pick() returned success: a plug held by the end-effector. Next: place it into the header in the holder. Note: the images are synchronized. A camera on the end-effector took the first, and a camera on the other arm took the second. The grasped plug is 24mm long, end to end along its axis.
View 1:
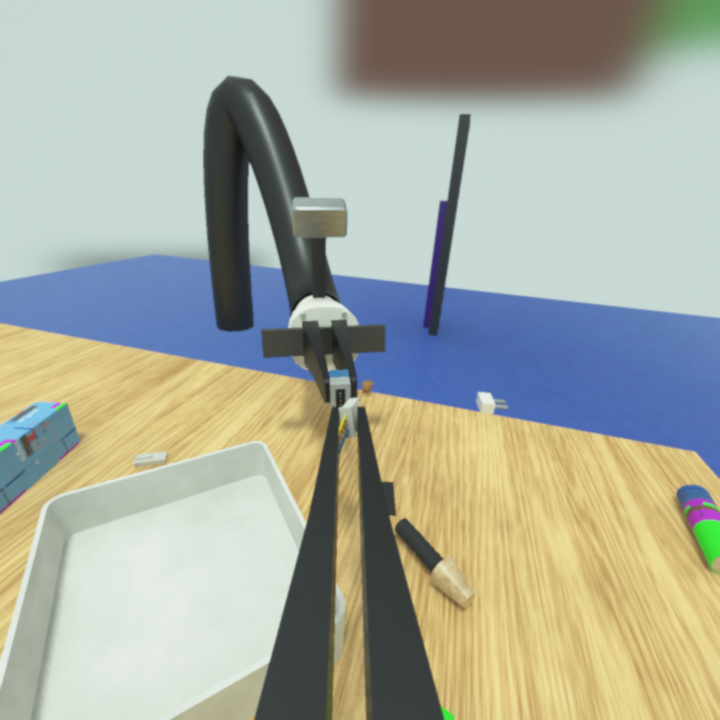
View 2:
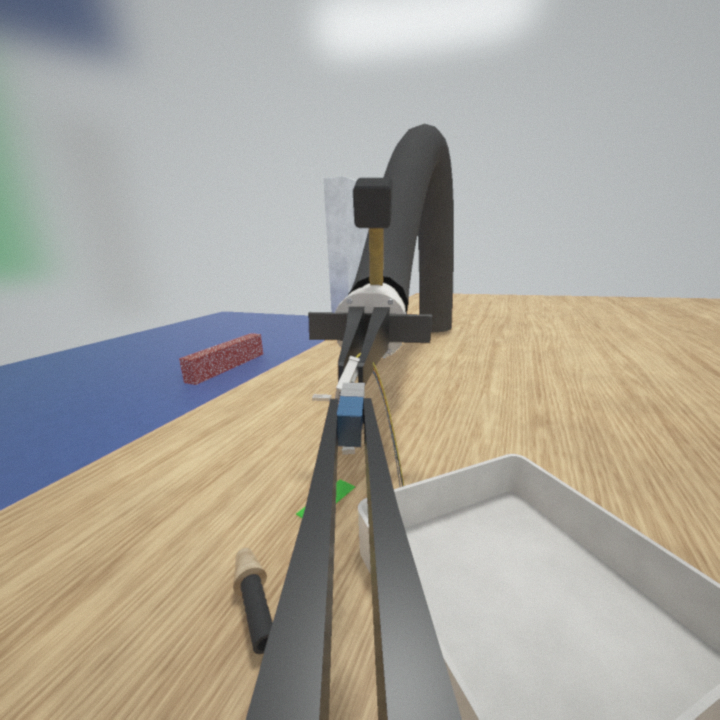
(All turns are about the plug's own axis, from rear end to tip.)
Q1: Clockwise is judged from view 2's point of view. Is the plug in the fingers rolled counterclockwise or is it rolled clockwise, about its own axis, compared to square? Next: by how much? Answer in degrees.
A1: clockwise, 10 deg
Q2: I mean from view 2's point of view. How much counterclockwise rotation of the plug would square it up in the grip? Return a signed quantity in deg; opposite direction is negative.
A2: 10
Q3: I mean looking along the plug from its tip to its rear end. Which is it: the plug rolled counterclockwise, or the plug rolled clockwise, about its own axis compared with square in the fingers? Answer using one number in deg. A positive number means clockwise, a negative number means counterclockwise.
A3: 10
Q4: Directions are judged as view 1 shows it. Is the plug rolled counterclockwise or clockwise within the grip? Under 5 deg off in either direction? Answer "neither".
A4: counterclockwise
